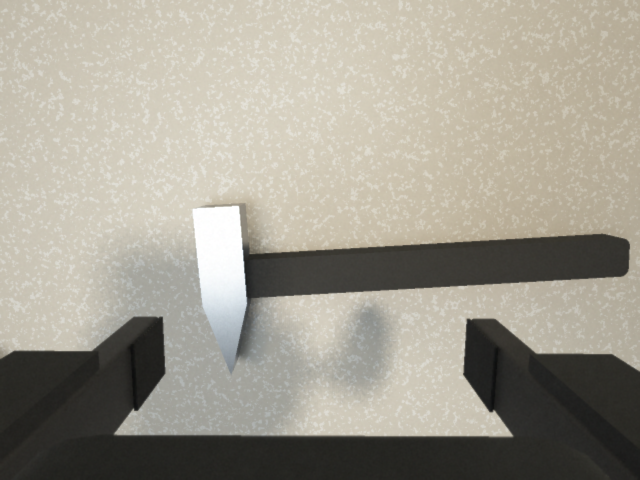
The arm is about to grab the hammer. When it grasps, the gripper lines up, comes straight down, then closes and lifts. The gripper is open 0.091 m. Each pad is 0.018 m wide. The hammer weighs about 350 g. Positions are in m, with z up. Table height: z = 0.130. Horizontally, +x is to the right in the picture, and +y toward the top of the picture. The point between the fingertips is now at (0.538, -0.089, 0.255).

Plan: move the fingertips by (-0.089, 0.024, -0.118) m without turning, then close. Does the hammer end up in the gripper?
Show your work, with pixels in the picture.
Open fingertips: (69, 221) and (236, 223)
Their height above the table: 0.007 m
Way in: a finger hits the hammer at (231, 209).
Answer: No

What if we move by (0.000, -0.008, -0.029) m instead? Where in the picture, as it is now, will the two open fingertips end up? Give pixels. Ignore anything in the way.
(191, 334) and (438, 336)

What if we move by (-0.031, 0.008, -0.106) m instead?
(169, 254) and (342, 256)

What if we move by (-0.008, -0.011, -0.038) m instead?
(176, 335) and (411, 336)

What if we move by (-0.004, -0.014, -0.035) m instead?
(186, 344) and (424, 345)
